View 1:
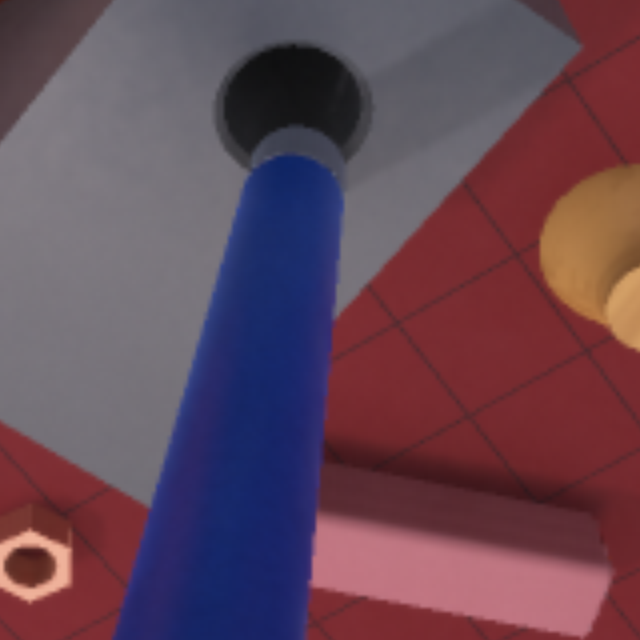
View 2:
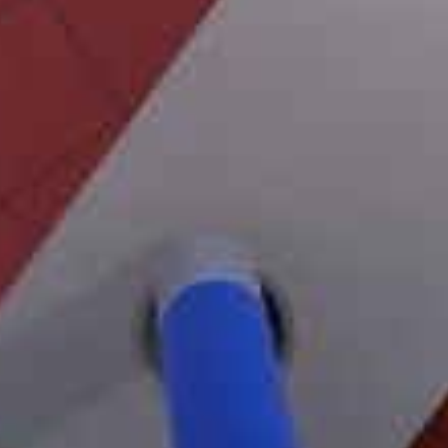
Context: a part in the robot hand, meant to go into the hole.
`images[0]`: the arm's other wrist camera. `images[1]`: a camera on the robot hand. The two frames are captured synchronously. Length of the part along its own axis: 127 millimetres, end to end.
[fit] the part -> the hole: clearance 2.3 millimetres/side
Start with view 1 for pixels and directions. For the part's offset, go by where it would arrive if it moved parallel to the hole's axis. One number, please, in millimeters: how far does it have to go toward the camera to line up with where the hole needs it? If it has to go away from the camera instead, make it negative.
+7 mm
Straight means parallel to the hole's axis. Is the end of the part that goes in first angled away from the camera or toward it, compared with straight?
away
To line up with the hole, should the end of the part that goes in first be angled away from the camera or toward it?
toward
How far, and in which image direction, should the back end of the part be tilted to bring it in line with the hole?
5° to the right
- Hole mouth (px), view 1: (293, 111)
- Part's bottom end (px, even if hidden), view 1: (298, 171)
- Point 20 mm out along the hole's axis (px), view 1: (308, 205)
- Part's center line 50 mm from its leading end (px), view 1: (267, 335)
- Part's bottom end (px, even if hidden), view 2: (205, 278)
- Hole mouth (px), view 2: (213, 337)
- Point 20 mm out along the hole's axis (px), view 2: (198, 378)
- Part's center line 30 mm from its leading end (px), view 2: (227, 407)
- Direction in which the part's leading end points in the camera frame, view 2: [-0.13, -0.36, 0.92]
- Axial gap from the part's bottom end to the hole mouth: 0.1 cm
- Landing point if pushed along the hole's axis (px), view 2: (206, 276)
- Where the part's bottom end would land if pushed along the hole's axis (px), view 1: (297, 164)
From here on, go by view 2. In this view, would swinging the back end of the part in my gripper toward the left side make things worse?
No
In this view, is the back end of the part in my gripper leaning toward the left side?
No
